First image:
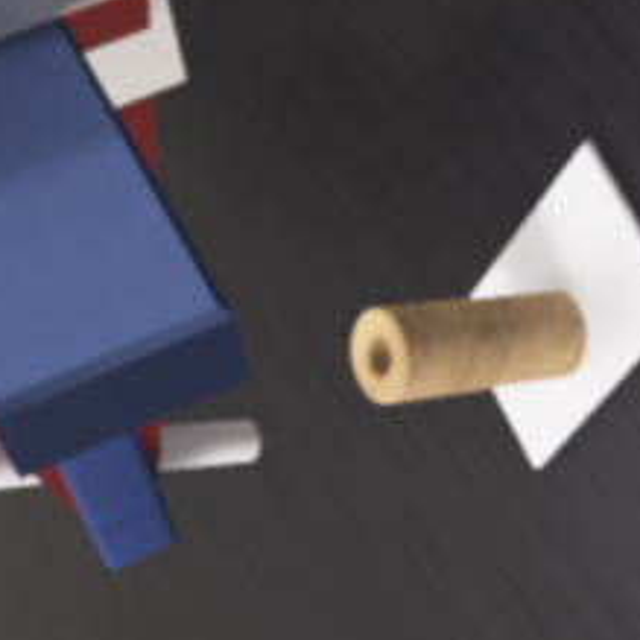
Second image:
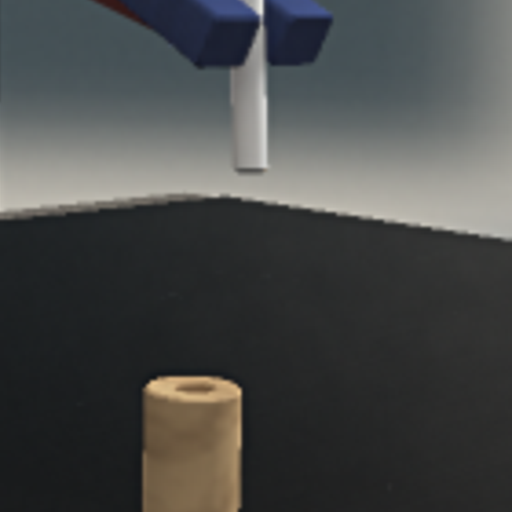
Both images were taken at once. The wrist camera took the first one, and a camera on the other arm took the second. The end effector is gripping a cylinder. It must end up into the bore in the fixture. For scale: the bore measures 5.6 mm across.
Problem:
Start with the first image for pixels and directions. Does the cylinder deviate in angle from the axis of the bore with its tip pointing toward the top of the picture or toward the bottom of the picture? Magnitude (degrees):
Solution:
2.8 degrees down
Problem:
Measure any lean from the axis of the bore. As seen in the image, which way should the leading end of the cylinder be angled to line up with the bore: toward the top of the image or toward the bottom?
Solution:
top
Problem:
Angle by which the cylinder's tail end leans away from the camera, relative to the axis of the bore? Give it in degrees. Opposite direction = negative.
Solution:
-4.6
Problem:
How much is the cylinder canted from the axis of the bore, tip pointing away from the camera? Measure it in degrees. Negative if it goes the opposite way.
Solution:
4.6
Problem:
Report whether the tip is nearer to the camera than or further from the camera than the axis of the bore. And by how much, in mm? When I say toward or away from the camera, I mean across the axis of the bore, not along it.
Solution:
12.3 mm nearer
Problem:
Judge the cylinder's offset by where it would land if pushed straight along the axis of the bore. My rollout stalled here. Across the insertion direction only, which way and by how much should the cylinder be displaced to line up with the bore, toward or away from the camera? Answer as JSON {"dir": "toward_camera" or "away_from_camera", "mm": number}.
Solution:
{"dir": "away_from_camera", "mm": 12.3}
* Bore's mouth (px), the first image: (377, 356)
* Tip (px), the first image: (252, 439)
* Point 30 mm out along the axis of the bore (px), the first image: (185, 379)
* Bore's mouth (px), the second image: (193, 387)
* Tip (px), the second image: (250, 173)
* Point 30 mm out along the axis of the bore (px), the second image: (199, 172)
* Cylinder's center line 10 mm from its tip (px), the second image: (248, 103)
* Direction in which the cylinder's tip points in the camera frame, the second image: [0.03, 1.00, 0.04]
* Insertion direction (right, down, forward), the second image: [-0.02, 0.99, 0.12]
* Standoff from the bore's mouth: 28.5 mm
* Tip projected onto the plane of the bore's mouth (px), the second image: (244, 367)
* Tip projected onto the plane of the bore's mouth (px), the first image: (438, 411)
